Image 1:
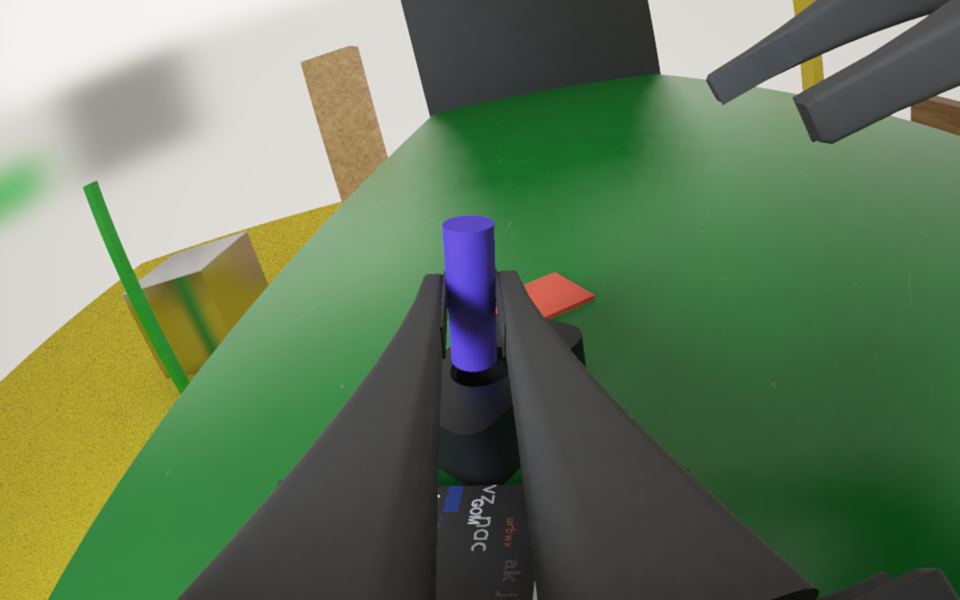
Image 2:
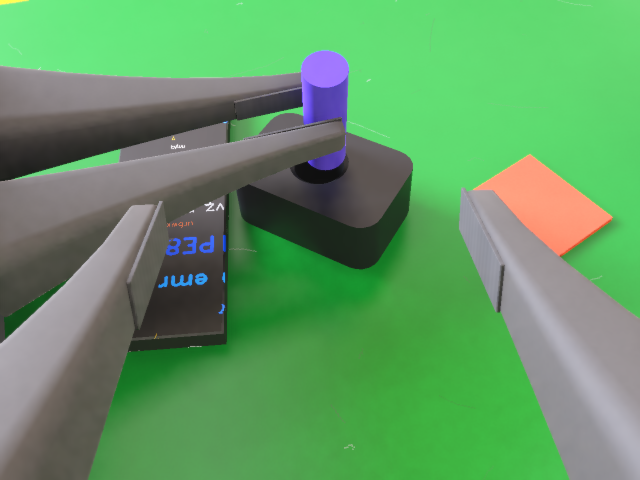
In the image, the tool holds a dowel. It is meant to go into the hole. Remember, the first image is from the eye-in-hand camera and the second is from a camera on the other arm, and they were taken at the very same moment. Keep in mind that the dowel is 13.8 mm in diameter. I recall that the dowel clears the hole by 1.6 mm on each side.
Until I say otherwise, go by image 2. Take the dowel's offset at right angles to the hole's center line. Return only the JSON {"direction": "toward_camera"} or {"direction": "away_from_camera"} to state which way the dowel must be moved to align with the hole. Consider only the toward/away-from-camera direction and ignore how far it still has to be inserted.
{"direction": "toward_camera"}
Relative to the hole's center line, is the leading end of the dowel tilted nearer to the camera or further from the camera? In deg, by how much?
11° further
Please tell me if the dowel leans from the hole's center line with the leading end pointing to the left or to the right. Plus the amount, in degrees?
1° left
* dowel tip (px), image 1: (474, 358)
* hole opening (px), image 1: (482, 365)
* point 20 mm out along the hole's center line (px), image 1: (467, 308)
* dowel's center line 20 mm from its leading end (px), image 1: (471, 300)
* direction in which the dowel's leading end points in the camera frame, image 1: [0.03, 0.88, 0.47]
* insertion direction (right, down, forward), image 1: [0.22, 0.87, 0.45]
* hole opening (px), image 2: (319, 162)
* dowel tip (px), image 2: (325, 153)
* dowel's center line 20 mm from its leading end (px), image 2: (325, 117)
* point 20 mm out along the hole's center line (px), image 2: (316, 118)
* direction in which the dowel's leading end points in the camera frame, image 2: [0.00, 0.46, 0.89]
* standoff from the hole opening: 1 mm
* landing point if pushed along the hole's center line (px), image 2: (325, 156)
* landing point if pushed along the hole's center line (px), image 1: (475, 361)
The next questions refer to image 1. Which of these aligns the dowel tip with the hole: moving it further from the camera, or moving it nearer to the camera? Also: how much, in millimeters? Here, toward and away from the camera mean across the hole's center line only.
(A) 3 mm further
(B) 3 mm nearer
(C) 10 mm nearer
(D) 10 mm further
B
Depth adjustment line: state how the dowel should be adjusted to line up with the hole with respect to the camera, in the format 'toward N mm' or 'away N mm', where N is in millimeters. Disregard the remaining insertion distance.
toward 3 mm
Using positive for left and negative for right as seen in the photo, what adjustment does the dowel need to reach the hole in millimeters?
-2 mm
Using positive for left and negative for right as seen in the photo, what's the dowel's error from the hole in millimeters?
+2 mm
